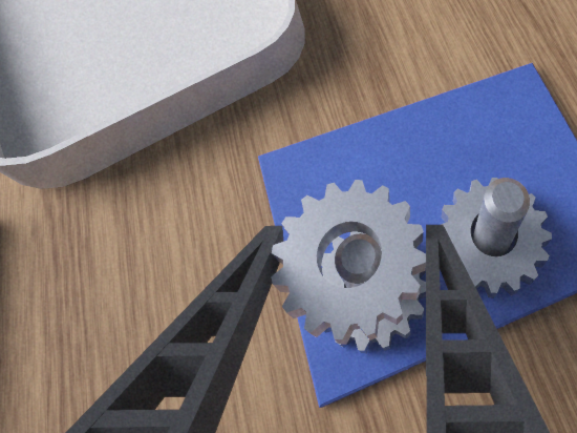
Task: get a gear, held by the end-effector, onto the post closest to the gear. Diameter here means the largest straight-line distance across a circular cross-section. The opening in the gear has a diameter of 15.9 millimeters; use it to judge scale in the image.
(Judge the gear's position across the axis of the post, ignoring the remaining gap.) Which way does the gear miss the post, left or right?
left
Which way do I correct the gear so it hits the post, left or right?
right
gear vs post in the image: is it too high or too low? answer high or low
low
